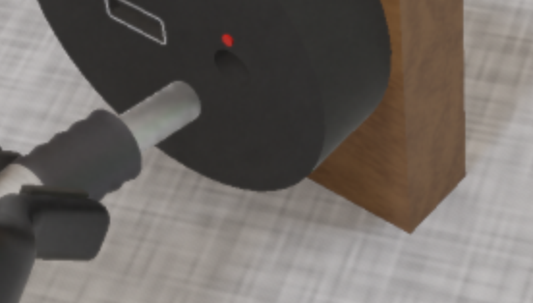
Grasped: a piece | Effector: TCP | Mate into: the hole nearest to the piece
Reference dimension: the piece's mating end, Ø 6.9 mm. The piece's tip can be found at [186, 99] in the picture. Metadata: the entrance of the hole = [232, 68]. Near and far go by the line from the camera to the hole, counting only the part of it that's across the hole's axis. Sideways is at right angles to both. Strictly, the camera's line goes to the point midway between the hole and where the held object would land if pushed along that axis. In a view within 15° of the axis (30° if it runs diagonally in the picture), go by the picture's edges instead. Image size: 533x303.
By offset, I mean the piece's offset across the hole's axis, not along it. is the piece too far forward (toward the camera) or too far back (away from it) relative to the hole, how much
too far forward, 2.0 mm

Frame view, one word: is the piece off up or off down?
up

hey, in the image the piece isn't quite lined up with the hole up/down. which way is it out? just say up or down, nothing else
up

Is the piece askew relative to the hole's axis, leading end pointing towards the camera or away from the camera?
away

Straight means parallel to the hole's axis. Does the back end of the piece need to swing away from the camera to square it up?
Yes

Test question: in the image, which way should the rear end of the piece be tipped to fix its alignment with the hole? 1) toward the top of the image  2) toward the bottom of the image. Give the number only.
2

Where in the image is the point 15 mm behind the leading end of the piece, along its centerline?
[119, 141]

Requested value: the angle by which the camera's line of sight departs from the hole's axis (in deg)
59.7

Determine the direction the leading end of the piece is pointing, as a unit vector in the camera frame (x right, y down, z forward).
[0.71, -0.43, 0.56]

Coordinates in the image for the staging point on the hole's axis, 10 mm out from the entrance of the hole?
[193, 104]

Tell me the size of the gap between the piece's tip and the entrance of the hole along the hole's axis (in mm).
11.4

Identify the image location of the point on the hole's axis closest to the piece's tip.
[187, 109]

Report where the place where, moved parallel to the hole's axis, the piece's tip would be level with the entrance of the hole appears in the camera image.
[231, 58]

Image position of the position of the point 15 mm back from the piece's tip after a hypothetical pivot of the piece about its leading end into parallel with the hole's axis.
[124, 155]

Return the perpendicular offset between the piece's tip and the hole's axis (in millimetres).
2.4
